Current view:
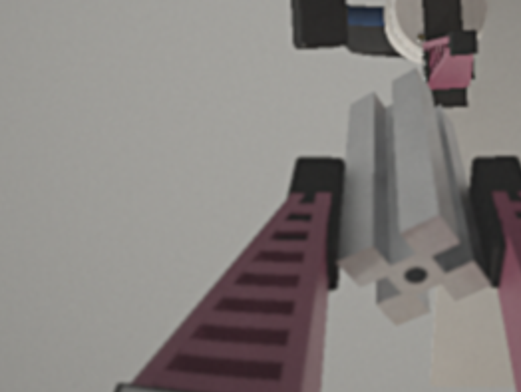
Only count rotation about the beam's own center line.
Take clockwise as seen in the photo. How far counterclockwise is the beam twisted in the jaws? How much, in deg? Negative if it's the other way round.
32

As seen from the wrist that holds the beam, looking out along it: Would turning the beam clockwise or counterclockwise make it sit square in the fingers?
clockwise

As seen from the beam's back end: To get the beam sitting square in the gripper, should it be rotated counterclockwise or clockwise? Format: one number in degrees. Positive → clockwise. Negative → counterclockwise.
32
